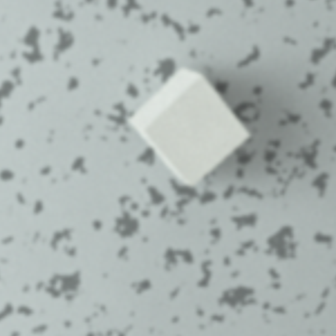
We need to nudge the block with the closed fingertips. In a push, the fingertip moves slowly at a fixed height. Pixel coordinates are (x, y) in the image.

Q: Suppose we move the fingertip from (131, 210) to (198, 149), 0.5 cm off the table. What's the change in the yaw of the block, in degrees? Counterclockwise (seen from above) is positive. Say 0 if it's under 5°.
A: 43
